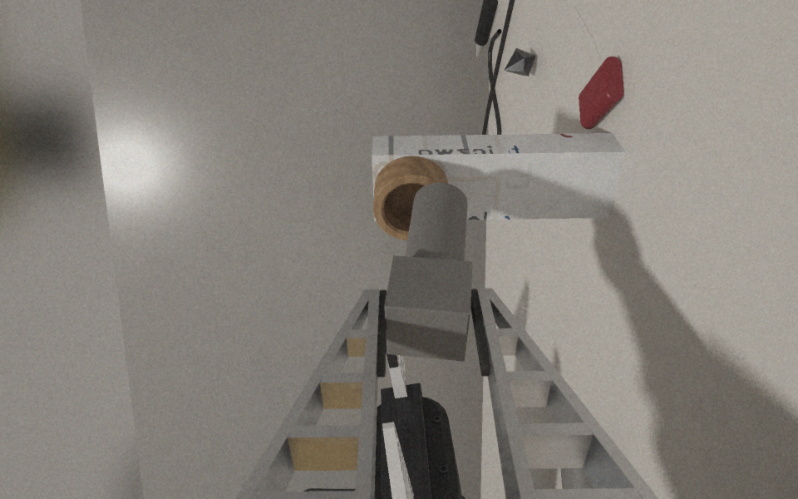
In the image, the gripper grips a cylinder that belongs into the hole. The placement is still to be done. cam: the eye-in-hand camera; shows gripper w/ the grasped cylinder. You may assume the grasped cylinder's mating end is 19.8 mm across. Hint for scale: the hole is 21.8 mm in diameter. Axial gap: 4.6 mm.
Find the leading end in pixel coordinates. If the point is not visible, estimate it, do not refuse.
(440, 203)
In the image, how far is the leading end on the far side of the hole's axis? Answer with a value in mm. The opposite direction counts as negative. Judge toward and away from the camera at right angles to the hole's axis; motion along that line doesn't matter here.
-4.6
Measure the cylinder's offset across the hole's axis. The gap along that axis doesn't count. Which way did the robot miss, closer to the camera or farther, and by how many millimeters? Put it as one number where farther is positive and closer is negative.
-4.6 mm
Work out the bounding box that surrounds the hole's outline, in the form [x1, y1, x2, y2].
[383, 185, 441, 233]
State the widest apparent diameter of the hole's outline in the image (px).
57 px
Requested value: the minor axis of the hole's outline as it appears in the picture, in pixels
48 px
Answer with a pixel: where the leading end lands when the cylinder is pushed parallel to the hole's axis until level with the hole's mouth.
(439, 196)
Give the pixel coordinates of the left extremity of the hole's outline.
(384, 212)
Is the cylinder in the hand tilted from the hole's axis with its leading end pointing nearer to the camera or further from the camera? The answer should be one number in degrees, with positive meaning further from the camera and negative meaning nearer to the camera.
-8
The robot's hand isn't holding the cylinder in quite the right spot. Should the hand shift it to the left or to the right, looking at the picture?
It should shift it to the left.
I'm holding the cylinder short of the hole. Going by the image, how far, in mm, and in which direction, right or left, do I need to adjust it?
10.6 mm, left
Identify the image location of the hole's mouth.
(412, 209)
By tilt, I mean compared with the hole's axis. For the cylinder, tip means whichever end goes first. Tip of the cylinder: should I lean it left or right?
Left.
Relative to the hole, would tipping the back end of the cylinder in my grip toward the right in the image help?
Yes
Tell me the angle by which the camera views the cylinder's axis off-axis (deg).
41°
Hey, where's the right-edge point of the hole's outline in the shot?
(441, 207)
